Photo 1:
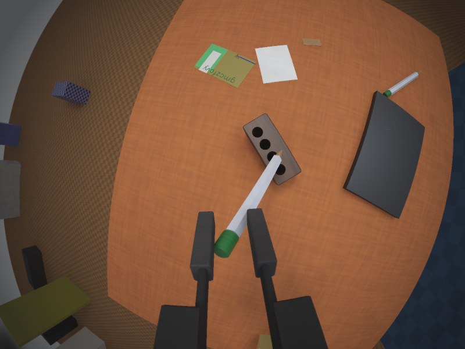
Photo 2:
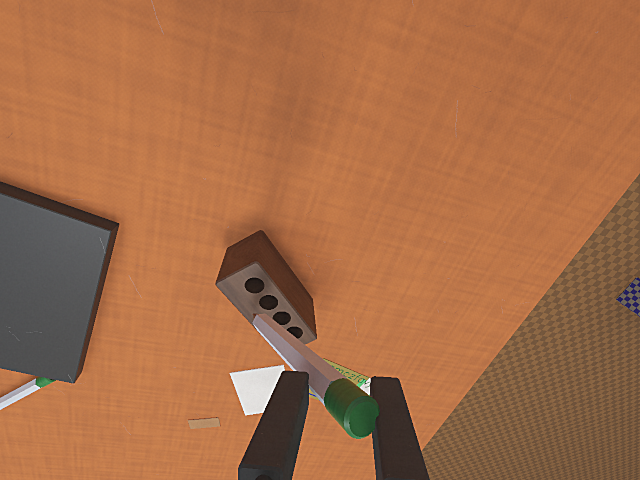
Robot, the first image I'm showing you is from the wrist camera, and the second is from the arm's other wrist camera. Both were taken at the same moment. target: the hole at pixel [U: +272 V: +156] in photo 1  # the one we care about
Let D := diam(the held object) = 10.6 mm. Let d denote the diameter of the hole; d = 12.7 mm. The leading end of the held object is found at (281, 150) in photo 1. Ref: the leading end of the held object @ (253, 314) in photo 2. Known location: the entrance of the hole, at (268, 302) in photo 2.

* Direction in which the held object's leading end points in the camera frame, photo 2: [-0.39, 0.03, 0.92]
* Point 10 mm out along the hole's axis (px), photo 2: (267, 312)
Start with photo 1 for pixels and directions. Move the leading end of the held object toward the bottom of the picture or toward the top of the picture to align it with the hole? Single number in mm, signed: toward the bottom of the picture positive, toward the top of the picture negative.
+7
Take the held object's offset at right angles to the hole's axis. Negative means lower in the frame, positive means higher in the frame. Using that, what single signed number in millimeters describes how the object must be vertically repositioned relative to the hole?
-7 mm
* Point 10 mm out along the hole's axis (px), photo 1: (273, 156)
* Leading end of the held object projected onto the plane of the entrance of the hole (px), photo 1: (281, 151)
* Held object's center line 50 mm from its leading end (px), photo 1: (269, 171)
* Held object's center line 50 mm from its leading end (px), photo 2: (272, 332)
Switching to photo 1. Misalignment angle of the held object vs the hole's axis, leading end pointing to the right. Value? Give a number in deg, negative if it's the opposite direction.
+17
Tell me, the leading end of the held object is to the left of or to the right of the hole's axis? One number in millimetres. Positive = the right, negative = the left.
+10
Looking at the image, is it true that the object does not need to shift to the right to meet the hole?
Yes
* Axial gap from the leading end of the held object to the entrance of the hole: 4 mm
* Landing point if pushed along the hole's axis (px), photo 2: (254, 310)
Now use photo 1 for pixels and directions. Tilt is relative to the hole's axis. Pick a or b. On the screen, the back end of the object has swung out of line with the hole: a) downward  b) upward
a
